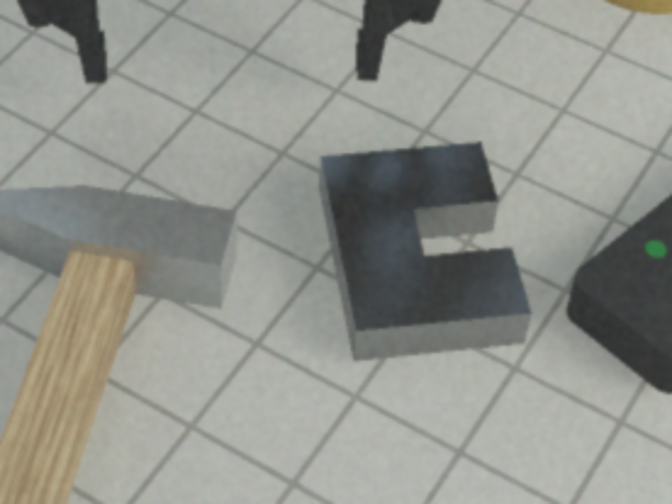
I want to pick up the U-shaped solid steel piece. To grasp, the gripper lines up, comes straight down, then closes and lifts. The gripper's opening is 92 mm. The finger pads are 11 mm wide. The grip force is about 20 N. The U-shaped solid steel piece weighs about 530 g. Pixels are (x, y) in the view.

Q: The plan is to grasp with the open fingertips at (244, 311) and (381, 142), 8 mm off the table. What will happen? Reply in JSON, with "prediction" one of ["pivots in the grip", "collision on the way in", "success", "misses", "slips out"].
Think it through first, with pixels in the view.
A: Way in: clear.
The fingers overlap it by 9 mm from their tips.
They meet a corner or a slope.
That's too steep for friction to hold.
Answer: {"prediction": "slips out"}
